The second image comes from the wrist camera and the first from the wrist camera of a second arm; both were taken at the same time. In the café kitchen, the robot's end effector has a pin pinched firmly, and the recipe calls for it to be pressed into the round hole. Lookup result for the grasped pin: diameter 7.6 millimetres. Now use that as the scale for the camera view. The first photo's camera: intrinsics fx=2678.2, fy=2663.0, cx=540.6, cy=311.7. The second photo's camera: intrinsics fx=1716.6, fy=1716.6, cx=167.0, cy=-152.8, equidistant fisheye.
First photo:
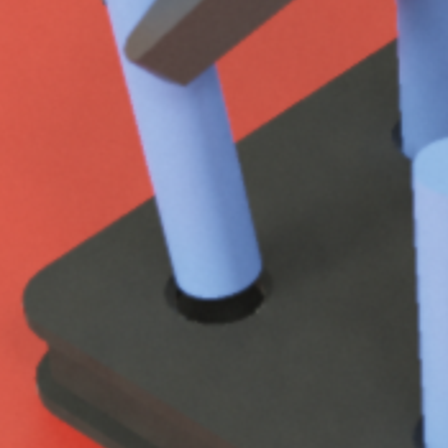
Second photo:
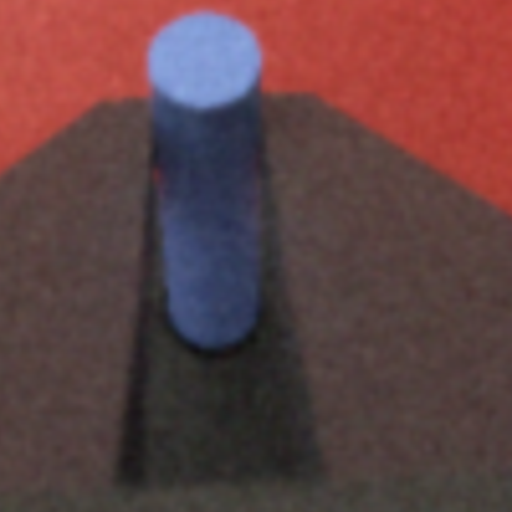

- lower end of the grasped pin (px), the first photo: [218, 270]
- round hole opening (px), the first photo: [218, 289]
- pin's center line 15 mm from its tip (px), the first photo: [186, 135]
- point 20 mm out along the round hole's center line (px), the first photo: [199, 110]
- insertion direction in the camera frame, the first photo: [0.00, 0.76, 0.65]
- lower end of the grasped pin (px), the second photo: [213, 306]
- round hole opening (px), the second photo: [215, 312]
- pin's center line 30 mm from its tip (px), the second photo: [206, 123]
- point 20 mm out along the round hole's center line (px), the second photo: [199, 223]
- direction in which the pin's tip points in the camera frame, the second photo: [0.04, 0.66, 0.75]
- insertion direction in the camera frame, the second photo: [0.08, 0.58, 0.81]
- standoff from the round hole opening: 2 mm
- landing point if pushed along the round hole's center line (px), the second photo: [215, 314]
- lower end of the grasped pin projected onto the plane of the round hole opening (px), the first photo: [220, 288]
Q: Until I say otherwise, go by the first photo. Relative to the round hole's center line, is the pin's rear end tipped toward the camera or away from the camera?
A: away
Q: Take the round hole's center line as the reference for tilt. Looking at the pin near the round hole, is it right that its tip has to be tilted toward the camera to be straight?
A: No
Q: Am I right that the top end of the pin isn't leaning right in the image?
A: Yes
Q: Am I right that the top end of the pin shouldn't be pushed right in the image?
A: No
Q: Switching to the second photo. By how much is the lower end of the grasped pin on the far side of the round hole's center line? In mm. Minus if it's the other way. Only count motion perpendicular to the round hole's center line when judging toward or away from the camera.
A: 0
